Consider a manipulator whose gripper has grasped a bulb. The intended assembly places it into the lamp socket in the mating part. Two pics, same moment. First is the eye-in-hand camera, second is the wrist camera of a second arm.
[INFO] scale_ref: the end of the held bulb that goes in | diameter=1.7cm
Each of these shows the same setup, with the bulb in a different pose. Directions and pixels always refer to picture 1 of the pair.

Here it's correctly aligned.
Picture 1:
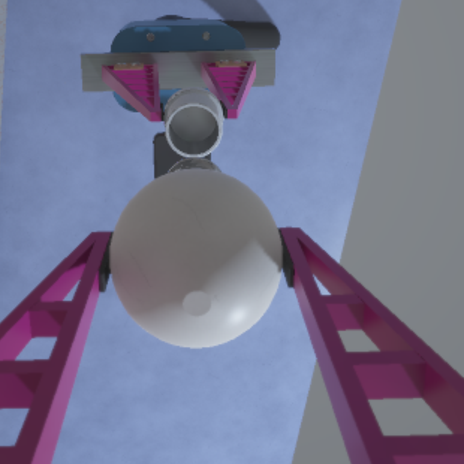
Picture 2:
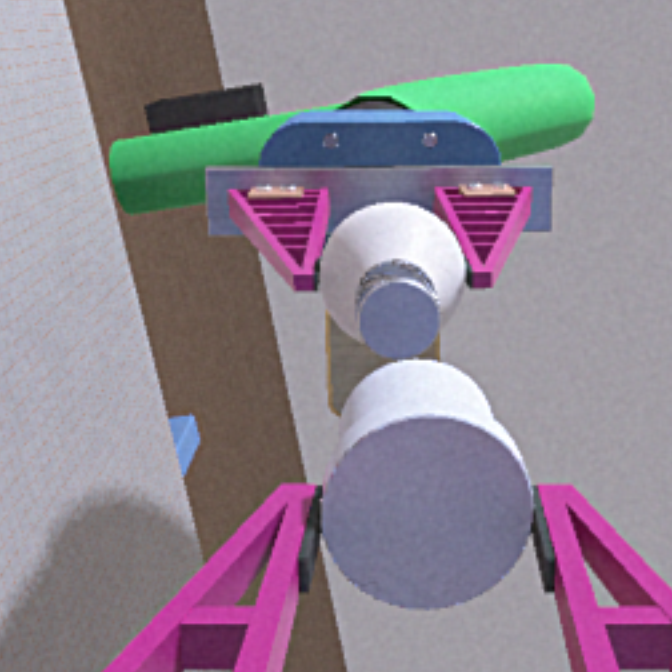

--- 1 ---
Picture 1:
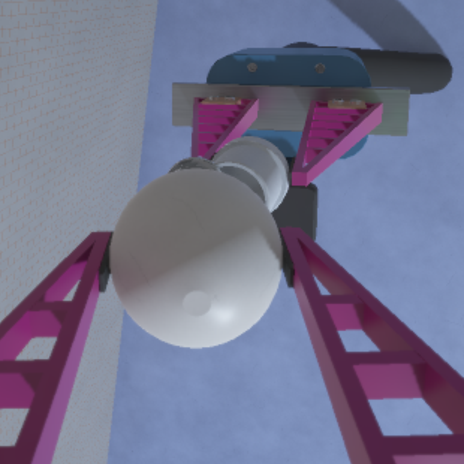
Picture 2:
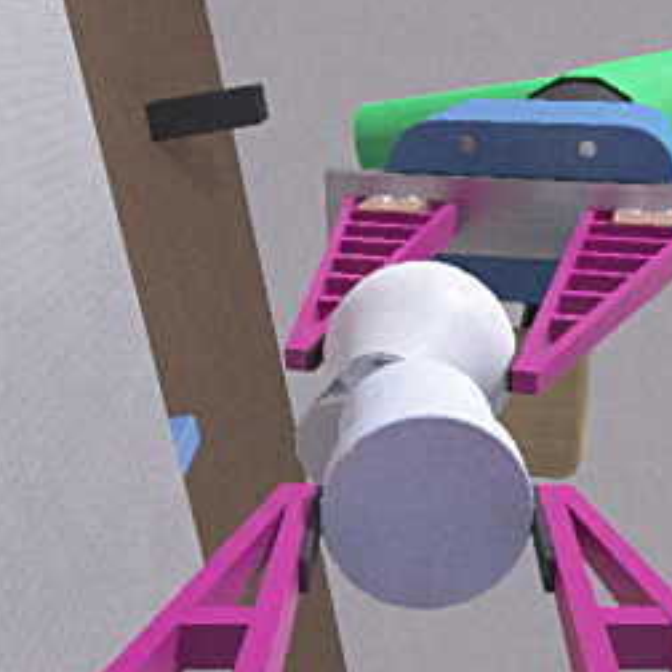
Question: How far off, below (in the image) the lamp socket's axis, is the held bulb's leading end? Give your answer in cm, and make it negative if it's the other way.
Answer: -0.38
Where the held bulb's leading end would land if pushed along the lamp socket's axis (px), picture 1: (198, 182)

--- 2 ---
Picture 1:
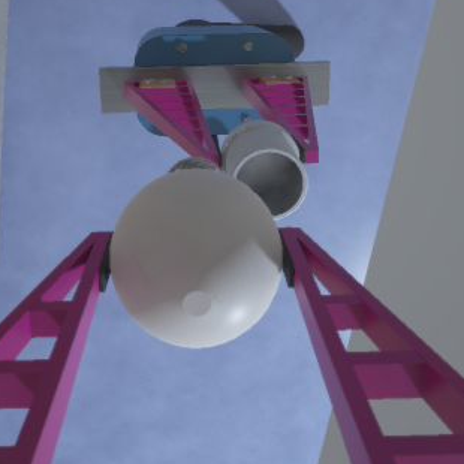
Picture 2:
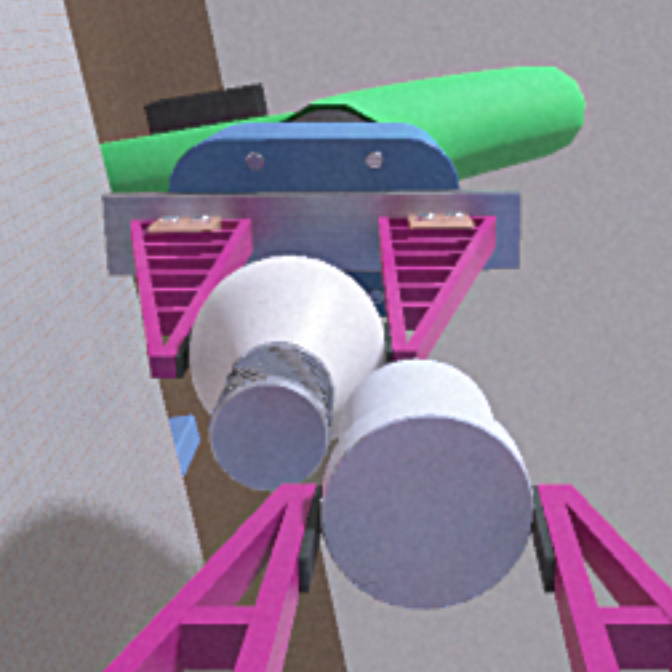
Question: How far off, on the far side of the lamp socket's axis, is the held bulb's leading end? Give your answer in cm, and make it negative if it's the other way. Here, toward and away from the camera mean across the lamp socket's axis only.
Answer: -0.45
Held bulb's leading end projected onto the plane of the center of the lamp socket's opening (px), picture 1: (194, 184)

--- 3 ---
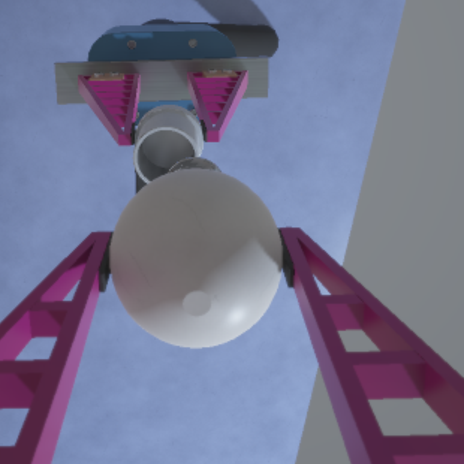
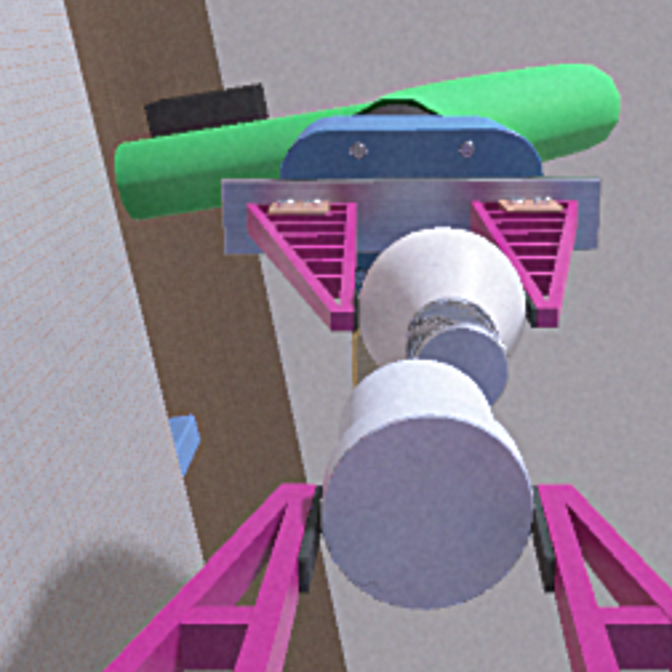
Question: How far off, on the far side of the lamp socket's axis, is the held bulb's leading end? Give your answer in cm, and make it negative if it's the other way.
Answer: -0.16
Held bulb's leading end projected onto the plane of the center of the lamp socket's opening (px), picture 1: (194, 155)
